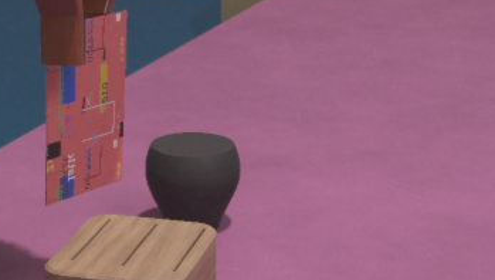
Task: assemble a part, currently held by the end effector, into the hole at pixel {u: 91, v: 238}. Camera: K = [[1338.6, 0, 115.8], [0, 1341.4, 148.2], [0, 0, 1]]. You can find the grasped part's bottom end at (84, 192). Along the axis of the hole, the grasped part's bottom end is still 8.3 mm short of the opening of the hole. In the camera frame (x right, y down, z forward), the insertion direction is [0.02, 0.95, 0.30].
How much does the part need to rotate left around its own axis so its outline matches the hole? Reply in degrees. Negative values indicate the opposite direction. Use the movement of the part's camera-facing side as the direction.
-24
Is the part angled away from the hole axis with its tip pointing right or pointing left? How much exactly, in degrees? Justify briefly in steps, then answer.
Tip at (84, 192)
50 mm back along its center line: (86, 93)
If it were straight, that would be at (82, 93)
The difference has a component of 4.3 px right
At about 2.1 px/mm, that's 4.3 / 2.1 = 2.0 mm
Its top leans asin(2.0 / 50) = 2° that way, so its tip points left
Answer: 2° left
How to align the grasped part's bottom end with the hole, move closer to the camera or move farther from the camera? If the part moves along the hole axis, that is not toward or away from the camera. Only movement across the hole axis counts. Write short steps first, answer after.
Tip at (84, 192), hole at (91, 238)
Gap along the axis ≈ 8.3 mm
Pushed straight in, it lands at (85, 208)
Its miss has a component of 29.7 px farther from the camera
Scale that way ≈ 0.74 px/mm
Offset = 29.7 / 0.74 = 40.1 mm
Answer: Closer
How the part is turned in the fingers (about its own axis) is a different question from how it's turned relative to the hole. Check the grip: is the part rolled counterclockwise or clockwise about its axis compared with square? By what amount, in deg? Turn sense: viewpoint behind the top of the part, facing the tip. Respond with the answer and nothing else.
26° clockwise
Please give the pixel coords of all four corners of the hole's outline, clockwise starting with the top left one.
(107, 218), (110, 219), (73, 258), (70, 258)
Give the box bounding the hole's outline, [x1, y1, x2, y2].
[70, 218, 110, 258]
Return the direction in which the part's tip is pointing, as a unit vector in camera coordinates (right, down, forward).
[-0.03, 0.95, 0.31]
